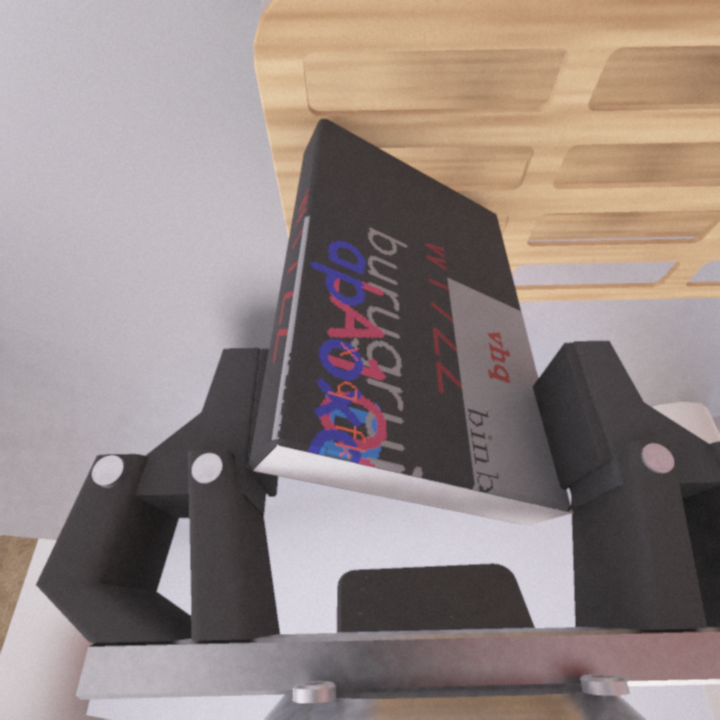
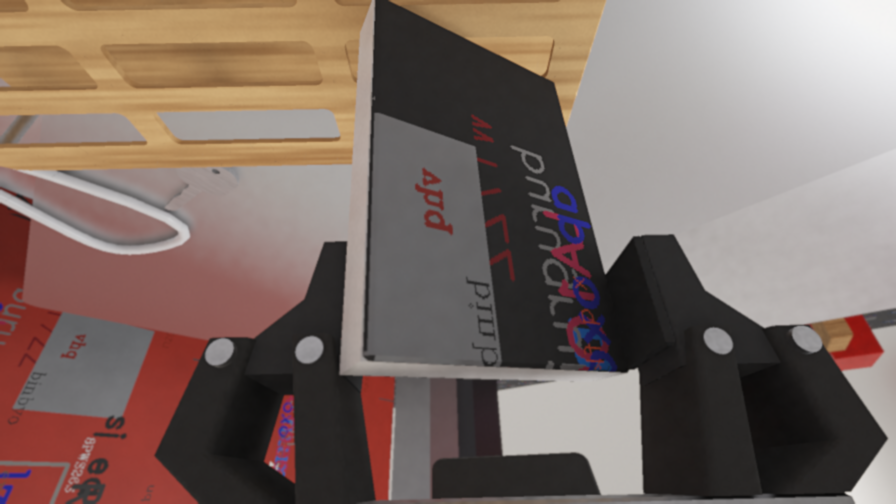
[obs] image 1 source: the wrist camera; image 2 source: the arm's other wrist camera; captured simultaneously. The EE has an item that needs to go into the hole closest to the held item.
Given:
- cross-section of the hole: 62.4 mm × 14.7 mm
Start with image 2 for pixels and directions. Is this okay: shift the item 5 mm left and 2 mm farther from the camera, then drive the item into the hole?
No. Tilt the item's rear end 2.1° left and 4.6° closer to the camera, pivoting on its leading end. Roll it 29.4° counterclockwise, as seen from its rear end. Then make that move, and slide it straight in.
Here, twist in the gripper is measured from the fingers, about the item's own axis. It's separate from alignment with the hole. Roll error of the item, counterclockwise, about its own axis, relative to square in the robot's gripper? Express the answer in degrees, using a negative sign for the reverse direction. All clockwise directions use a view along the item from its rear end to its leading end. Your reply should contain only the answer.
-29.5
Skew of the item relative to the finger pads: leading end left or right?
Left
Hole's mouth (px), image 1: x=421, y=170
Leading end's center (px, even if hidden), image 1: x=406, y=187
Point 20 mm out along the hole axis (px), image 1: x=428, y=218
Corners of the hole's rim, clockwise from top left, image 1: x=312, y=149, x=536, y=145, x=520, y=190, x=317, y=193
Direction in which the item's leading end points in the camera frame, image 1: [0.02, -0.82, 0.57]
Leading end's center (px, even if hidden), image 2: x=465, y=60
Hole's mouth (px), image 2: x=449, y=61
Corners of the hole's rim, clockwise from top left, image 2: x=342, y=39, x=556, y=36, x=546, y=80, x=353, y=84
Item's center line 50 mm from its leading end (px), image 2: x=482, y=201
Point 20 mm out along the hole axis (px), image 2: x=451, y=104
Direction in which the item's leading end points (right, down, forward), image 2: [-0.06, -0.89, 0.45]
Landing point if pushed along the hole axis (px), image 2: x=465, y=53
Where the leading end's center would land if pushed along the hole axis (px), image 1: x=405, y=178
